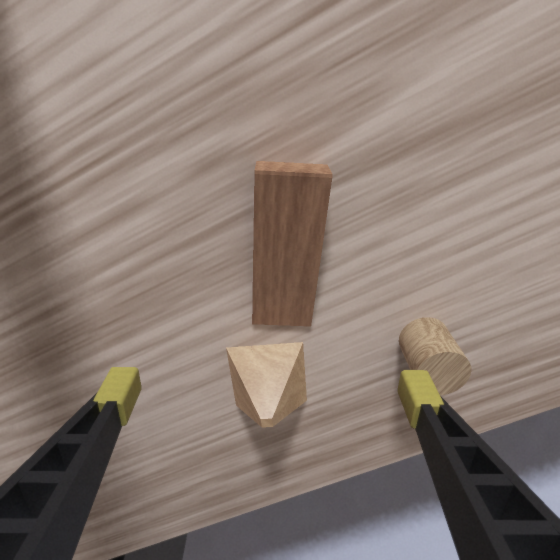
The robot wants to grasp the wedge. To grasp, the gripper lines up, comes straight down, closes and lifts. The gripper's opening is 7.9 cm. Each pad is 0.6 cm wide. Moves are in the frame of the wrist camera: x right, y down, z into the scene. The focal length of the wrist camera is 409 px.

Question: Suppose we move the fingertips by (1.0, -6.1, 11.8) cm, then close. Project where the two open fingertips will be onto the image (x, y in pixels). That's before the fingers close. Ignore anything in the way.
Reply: (224, 228) and (357, 230)

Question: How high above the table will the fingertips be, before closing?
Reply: 1.6 cm

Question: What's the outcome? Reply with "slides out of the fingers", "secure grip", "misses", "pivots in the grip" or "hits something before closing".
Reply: secure grip
